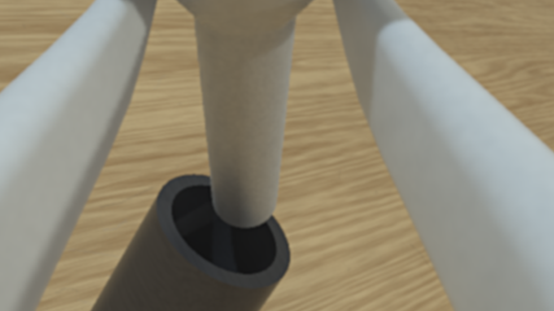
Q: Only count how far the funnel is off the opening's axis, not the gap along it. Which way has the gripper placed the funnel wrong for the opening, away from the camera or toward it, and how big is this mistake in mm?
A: Away from the camera, 5 mm.

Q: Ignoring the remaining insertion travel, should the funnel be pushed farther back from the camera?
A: No.

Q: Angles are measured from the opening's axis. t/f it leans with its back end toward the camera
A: true

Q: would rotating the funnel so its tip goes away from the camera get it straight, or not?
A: no

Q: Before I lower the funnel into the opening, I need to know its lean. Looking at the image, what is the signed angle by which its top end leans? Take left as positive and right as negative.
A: 17°

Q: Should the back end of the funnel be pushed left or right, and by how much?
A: Right, 17°
